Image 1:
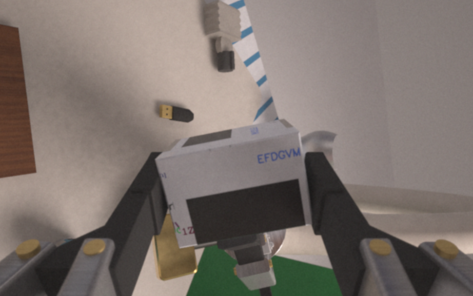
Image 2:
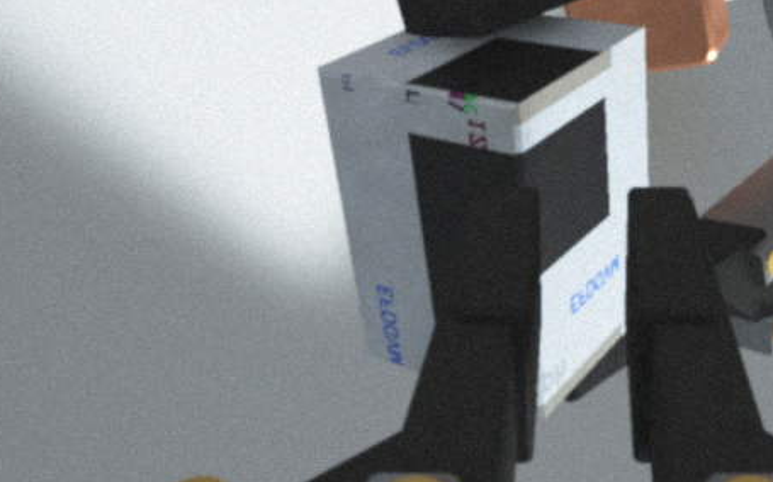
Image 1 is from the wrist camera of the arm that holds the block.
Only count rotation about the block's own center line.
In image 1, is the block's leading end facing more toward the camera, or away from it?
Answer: away
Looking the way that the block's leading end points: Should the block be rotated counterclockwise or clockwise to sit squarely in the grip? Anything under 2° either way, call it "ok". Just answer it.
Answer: clockwise
